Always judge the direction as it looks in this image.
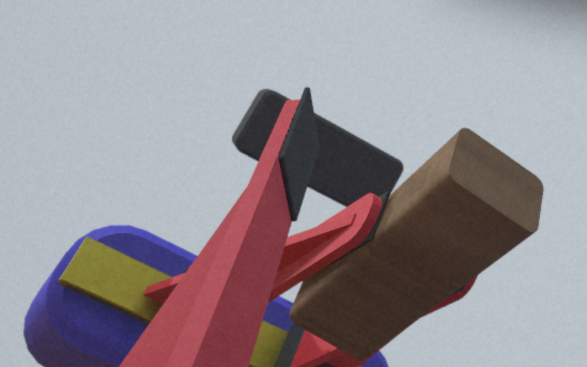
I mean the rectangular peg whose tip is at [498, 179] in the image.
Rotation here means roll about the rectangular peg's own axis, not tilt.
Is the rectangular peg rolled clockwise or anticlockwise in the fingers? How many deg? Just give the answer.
4 degrees clockwise
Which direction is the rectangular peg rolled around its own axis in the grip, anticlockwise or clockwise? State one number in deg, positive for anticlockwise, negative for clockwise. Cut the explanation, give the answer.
-4
